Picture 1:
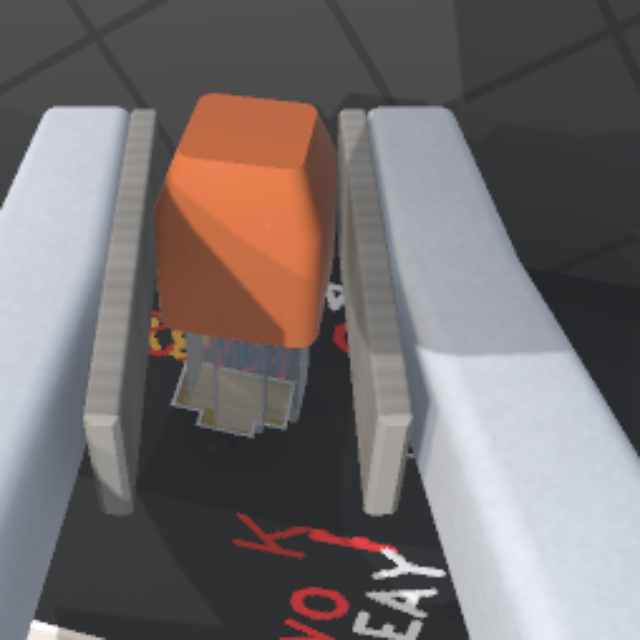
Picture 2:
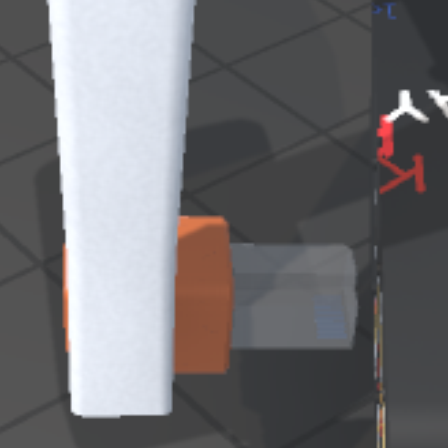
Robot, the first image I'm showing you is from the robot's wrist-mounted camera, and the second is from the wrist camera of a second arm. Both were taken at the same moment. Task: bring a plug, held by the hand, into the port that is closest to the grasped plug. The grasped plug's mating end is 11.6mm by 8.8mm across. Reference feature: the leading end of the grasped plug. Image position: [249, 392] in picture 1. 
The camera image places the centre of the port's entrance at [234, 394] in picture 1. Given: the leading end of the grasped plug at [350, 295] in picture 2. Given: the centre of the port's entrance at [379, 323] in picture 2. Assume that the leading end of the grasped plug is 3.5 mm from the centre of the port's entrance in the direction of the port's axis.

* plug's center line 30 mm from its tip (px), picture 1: [249, 170]
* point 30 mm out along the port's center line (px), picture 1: [271, 168]
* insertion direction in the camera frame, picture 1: [-0.12, 0.87, 0.47]
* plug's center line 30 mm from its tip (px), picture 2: [102, 294]
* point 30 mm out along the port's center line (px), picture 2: [135, 326]
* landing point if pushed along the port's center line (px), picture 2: [379, 295]
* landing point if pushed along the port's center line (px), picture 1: [245, 415]
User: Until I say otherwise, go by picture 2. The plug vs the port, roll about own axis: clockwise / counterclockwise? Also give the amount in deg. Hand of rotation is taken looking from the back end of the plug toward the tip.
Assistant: clockwise, 1.1°
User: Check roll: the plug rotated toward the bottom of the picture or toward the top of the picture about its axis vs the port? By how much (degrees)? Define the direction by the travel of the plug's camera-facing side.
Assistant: down, 1.1°
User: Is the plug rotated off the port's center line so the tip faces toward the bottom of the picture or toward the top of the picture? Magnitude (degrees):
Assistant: down, 0.9°
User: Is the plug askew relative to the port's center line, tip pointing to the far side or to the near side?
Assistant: far side
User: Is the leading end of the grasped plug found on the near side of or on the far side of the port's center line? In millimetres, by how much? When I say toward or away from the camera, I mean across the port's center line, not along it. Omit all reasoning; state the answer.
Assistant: near side, 0.6 mm
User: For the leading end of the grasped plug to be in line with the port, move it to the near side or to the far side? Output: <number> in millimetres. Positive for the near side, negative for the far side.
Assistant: -0.6
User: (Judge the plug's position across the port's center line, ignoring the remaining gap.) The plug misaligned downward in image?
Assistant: No
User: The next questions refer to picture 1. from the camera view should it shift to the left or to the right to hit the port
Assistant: to the left
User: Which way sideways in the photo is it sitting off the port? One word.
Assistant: right
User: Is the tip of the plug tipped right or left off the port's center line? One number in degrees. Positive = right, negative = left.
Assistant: 6.5
